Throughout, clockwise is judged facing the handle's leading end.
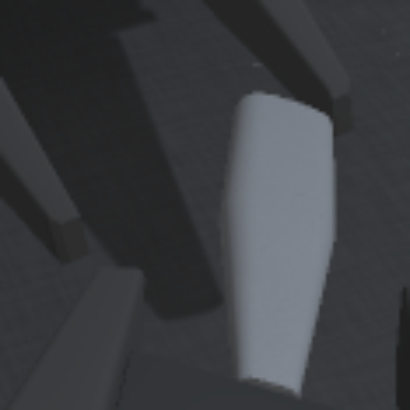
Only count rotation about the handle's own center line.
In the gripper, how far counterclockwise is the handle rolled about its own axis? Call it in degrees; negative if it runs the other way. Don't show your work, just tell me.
15

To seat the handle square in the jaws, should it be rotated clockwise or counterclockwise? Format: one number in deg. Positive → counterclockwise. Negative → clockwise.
-15
